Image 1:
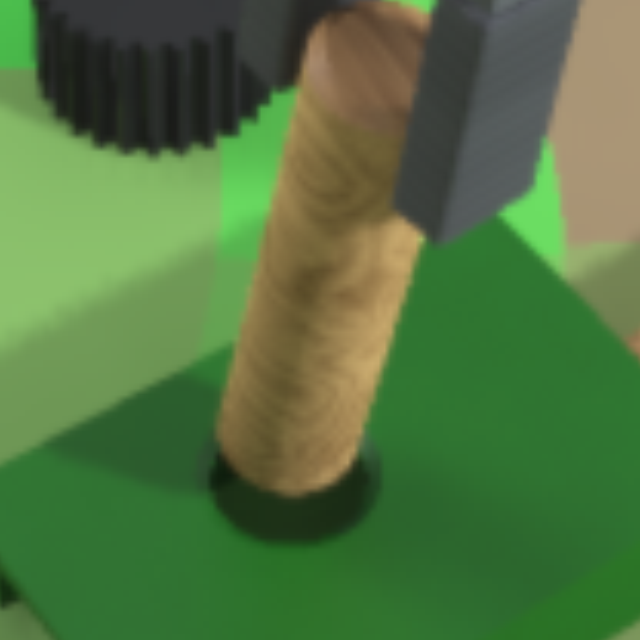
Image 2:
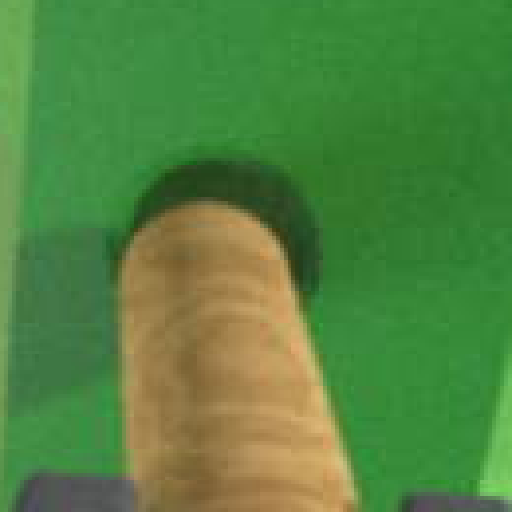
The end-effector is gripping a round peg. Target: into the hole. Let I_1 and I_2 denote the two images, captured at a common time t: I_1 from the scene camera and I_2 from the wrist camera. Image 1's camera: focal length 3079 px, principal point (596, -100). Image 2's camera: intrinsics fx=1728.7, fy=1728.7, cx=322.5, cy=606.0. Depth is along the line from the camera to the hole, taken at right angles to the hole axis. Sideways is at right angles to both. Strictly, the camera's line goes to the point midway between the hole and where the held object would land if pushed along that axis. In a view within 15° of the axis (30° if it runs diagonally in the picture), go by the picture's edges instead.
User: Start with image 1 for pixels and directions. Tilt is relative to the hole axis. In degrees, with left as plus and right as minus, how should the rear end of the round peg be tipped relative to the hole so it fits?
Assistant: +7°
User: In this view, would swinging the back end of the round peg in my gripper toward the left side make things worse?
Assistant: No
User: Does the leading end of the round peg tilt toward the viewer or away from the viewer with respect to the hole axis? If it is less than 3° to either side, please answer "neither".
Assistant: Away
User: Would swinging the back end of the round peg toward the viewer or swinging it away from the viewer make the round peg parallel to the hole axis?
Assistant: Away
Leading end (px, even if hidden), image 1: (286, 437)
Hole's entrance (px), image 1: (289, 472)
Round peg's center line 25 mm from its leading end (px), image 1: (313, 339)
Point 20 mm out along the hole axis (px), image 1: (291, 377)
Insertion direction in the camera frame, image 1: [-0.08, 0.74, 0.66]
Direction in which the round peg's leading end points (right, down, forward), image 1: [-0.21, 0.62, 0.75]
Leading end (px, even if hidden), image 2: (203, 279)
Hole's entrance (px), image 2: (214, 254)
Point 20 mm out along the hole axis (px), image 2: (187, 309)
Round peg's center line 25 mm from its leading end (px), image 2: (217, 360)
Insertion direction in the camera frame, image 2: [0.09, -0.47, 0.88]
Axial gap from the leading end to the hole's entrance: 8.0 mm
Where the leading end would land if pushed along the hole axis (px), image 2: (213, 258)
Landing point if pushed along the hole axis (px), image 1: (286, 474)
